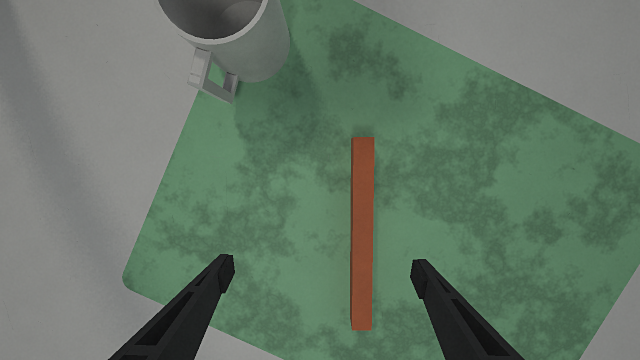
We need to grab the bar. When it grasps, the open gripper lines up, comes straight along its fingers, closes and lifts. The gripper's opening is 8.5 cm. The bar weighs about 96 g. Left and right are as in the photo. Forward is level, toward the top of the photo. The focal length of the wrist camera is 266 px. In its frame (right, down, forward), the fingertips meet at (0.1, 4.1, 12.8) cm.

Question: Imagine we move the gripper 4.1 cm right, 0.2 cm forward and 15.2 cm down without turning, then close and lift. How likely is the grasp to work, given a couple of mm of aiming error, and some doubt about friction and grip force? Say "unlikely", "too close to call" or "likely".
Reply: likely
